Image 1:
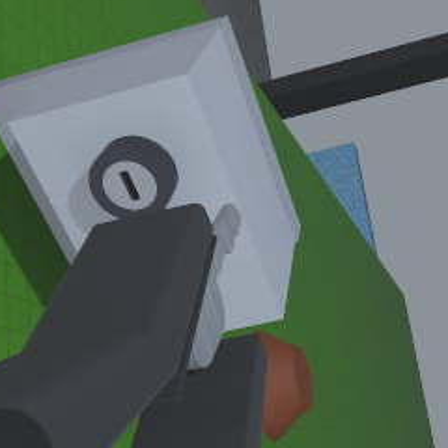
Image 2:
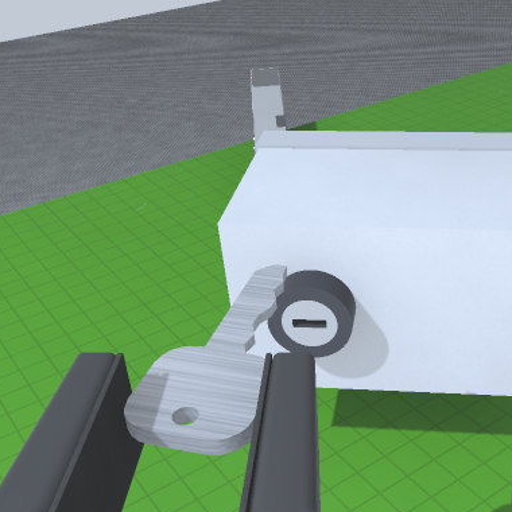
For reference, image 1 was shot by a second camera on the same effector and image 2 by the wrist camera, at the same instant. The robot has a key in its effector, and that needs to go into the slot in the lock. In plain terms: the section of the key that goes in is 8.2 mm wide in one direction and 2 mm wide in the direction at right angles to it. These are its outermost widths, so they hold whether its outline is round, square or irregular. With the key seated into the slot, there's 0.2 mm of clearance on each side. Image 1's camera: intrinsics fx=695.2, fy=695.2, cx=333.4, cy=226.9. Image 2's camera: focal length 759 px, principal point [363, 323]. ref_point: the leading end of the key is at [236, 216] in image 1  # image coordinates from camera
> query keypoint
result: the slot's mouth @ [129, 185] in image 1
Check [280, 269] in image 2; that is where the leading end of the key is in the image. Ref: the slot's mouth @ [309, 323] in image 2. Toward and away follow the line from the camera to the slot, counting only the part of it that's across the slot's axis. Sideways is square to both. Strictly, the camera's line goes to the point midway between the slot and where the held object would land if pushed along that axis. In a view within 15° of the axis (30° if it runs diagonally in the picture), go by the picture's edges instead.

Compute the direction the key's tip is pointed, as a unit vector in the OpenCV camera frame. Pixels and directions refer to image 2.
[0.23, -0.57, 0.79]
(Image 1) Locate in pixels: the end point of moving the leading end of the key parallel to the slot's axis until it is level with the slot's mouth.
[253, 161]
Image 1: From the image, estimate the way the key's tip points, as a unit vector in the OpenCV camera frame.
[0.07, -0.38, 0.92]
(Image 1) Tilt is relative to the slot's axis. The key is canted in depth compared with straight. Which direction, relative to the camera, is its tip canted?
Away from the camera
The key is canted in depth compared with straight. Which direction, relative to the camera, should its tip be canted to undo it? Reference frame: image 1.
Toward the camera
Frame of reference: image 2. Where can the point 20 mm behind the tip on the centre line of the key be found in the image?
[244, 329]
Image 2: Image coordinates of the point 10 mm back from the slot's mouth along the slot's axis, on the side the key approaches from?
[302, 347]
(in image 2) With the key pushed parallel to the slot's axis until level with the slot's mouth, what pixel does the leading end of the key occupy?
[305, 201]
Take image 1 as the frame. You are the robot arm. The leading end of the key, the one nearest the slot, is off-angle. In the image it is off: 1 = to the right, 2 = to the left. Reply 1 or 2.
1
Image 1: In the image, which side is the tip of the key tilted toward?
Right
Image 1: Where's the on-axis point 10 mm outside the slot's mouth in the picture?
[118, 203]
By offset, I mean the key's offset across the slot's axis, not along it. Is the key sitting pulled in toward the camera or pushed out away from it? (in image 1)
Pulled in toward the camera, 23 mm.
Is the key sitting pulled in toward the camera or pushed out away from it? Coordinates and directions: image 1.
Pulled in toward the camera, 23 mm.
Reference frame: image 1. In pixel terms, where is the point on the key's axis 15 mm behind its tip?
[221, 243]
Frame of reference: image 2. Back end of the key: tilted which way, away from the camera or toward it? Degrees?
Away from the camera, 3°
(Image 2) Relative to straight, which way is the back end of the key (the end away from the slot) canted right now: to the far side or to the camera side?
Far side
